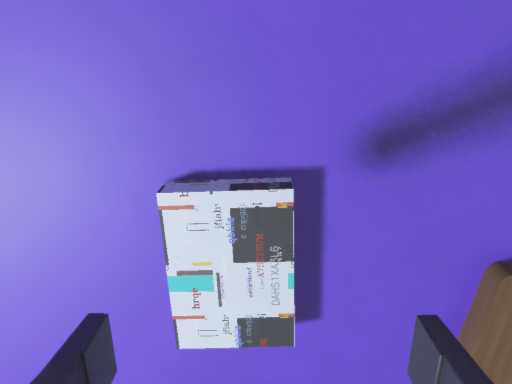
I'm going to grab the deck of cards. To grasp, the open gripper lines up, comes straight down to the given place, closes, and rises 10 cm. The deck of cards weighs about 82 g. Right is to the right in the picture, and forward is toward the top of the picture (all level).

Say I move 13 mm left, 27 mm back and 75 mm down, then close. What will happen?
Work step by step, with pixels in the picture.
Open fingertips: [149, 279] and [321, 280]
Their height above the table: 23 mm
Way in: clear.
Between the pads: nothing. They close 5 mm short of it.
Answer: The fingers miss it, and close on air.
